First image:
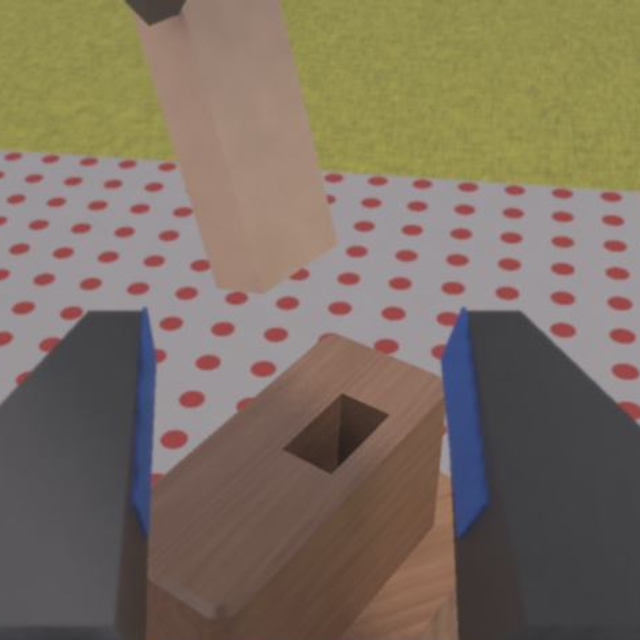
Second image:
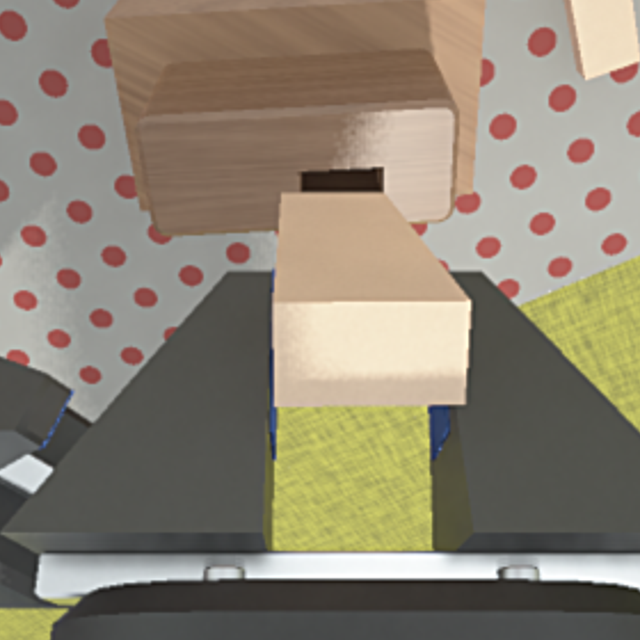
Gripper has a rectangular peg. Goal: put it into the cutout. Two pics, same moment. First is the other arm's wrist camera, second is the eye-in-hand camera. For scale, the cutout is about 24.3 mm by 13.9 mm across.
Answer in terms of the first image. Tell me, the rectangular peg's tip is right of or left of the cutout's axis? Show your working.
Leading end at (278, 266), cutout at (336, 431)
Gap along the axis ≈ 43.3 mm
Pushed straight in, it lands at (284, 419)
Its miss has a component of 52.2 px left
Scale that way ≈ 4.24 px/mm
Offset = 52.2 / 4.24 = 12.3 mm
=> left
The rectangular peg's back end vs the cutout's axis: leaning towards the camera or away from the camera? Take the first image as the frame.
away
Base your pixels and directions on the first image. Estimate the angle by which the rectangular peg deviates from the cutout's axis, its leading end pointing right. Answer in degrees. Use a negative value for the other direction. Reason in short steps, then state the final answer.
Leading end at (278, 266)
50 mm back along its center line: (212, 24)
If it were straight, that would be at (268, 29)
The difference has a component of 59.4 px left
At about 5.46 px/mm, that's 59.4 / 5.46 = 10.9 mm
Its back end leans asin(10.9 / 50) = 13° that way, so its leading end points right
=> 13
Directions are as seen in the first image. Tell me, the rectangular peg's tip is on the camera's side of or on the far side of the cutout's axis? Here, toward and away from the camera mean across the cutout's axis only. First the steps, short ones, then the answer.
The first image: leading end at (278, 266), cutout at (336, 431)
The second image: leading end at (332, 222), cutout at (342, 191)
Let g be the gap along the axis, d the offset away from the first image's camera, and s the offset to the right in the first image
s ≈ -12.3 mm
In the first image it looks 34.6 mm out along the axis: 0.73 g + 0.68 d + 0.03 s = 34.6
In the second image it looks 6.9 mm out along the axis: 0.43 g - 0.5 d + 0.76 s = 6.9
Solving: g = 43.4 mm, d = 4.8 mm
=> far side
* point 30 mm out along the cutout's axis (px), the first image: (337, 329)
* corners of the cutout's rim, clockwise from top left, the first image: (281, 449), (341, 392), (390, 414), (331, 474)
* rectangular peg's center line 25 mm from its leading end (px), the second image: (339, 243)
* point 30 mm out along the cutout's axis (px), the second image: (346, 241)
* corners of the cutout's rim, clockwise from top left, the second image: (298, 171), (384, 166), (384, 210), (301, 215)
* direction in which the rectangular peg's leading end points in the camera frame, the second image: [-0.02, -0.29, 0.96]
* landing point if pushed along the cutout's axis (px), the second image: (327, 150)
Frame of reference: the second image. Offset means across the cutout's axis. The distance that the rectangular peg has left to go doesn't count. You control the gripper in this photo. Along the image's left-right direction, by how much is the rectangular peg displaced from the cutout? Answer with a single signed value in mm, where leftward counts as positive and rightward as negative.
+3.0 mm
